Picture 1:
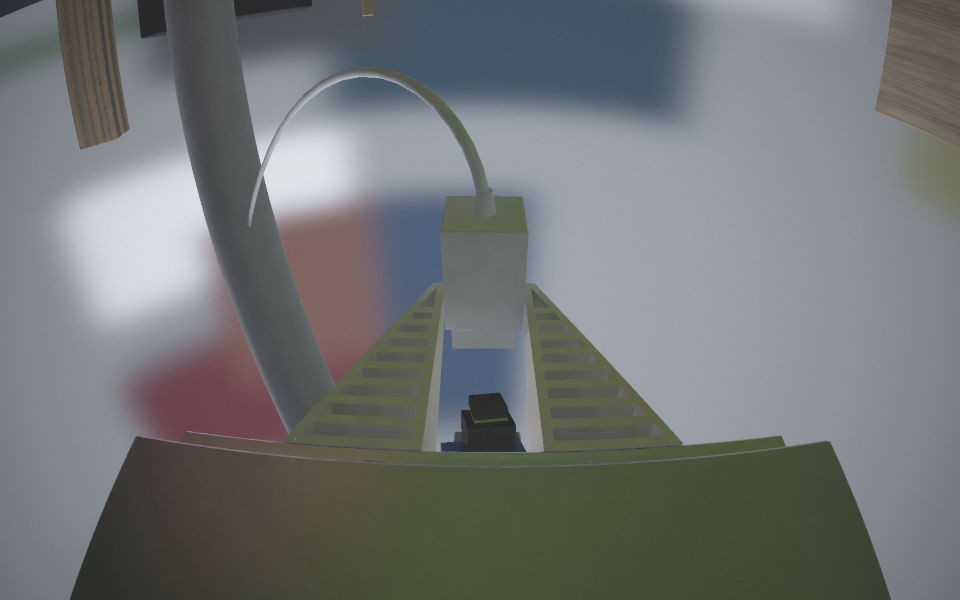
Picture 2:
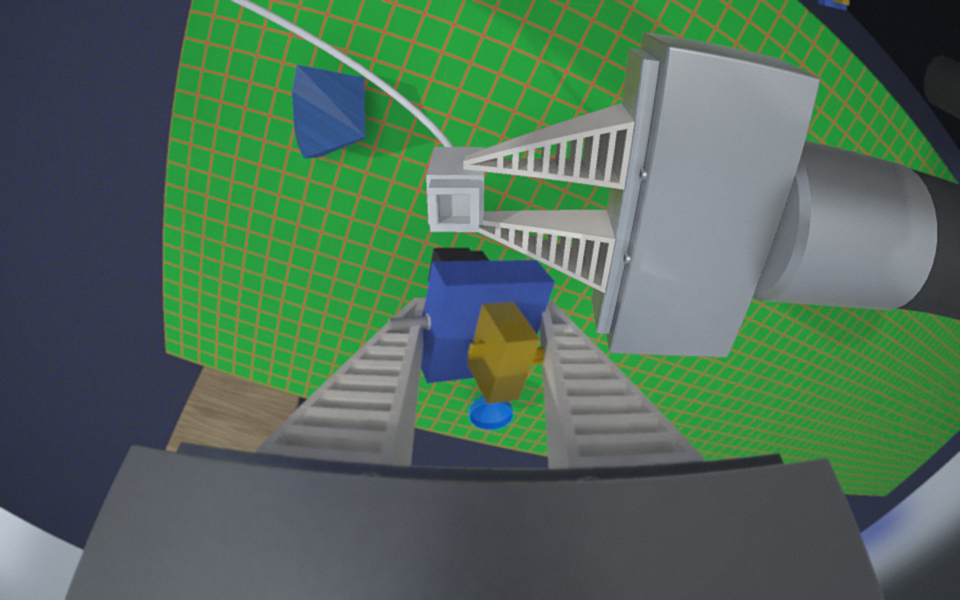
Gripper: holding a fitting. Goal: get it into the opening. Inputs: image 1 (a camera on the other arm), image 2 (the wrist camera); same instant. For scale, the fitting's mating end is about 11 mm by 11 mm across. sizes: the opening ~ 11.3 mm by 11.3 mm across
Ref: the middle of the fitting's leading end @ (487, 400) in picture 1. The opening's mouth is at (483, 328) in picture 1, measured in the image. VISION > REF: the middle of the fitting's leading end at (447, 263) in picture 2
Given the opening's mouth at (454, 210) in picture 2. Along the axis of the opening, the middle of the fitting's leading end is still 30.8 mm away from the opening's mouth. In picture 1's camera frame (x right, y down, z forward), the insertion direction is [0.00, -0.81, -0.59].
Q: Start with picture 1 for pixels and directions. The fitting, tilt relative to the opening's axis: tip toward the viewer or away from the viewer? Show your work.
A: Tip at (487, 400)
10 mm back along its center line: (487, 426)
If it were straight, that would be at (487, 419)
The difference has a component of 8.4 px toward the viewer
At about 2.25 px/mm, that's 8.4 / 2.25 = 3.7 mm
Its tail end leans asin(3.7 / 10) = 22° that way, so its tip points away from the viewer
Answer: Away

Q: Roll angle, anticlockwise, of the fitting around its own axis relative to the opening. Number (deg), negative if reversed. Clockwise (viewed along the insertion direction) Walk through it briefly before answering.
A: Across its tip, its midline runs from (472, 401) to (503, 398)
Matched to the opening, that would run from (472, 400) to (503, 400)
So it's rolled about 12° clockwise
Answer: -12

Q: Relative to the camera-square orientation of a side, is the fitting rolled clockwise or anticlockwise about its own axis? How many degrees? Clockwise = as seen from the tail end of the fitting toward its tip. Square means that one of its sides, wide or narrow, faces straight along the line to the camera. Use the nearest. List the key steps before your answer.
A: Across its tip, its midline runs from (472, 401) to (503, 398)
Square to the camera, that would run from (472, 400) to (503, 400)
So it's rolled about 12° clockwise
Answer: Clockwise, 12°

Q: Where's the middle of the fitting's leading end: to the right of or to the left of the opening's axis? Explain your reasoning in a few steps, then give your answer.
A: Tip at (487, 400), opening at (483, 328)
Gap along the axis ≈ 30.8 mm
Pushed straight in, it lands at (489, 328)
Its miss has a component of 5.4 px to the right
Scale that way ≈ 3.48 px/mm
Offset = 5.4 / 3.48 = 1.6 mm
Answer: Right

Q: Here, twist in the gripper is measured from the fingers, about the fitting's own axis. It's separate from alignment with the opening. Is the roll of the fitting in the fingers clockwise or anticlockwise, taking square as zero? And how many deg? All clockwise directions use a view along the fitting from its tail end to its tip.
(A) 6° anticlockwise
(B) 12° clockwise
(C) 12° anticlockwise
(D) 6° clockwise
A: B
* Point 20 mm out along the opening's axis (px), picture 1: (483, 377)
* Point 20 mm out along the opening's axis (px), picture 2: (450, 239)
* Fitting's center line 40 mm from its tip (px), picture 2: (500, 351)
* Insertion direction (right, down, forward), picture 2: [0.02, -0.61, 0.79]
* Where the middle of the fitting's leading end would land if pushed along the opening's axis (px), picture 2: (453, 214)

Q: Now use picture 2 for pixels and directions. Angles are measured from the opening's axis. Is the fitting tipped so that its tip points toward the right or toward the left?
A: Its tip points toward the left.

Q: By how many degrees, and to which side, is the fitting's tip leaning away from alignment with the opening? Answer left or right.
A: 22 degrees, left

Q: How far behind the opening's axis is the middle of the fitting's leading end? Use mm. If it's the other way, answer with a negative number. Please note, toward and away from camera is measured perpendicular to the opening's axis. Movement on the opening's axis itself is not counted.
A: 1.5

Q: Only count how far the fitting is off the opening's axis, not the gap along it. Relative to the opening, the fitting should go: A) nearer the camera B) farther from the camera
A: A
